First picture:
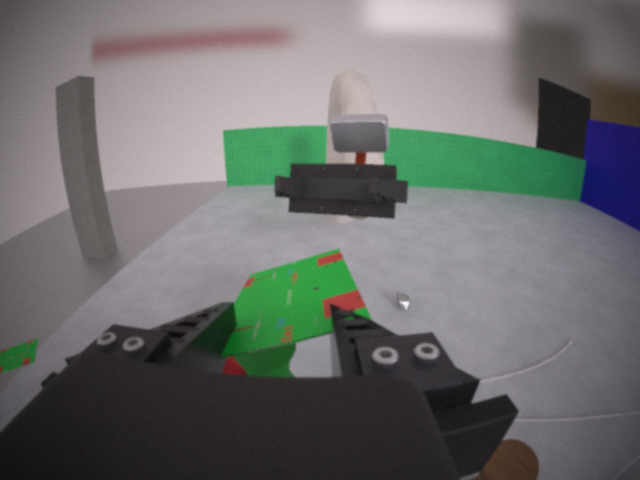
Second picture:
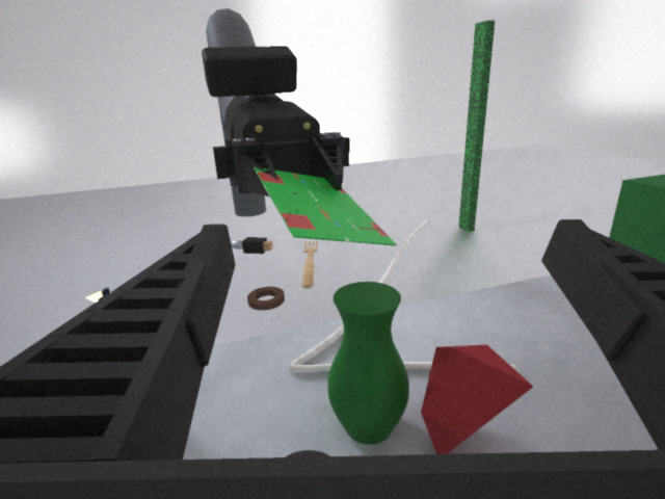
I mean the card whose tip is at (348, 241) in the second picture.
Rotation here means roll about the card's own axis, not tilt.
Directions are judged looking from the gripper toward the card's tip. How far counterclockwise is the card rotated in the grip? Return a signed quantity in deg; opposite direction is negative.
15.7

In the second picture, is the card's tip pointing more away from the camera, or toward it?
toward

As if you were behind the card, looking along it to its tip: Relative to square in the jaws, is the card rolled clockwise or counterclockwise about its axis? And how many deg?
15.7° counterclockwise

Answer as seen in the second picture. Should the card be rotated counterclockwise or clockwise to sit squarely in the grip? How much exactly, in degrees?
15.7° counterclockwise
